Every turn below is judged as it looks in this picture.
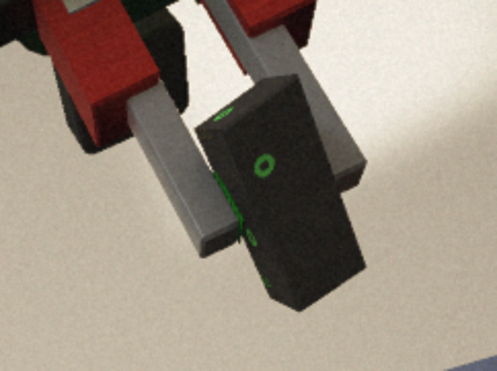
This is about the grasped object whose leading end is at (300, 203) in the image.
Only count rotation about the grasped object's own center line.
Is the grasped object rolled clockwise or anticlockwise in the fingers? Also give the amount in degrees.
Anticlockwise, 9.7 degrees
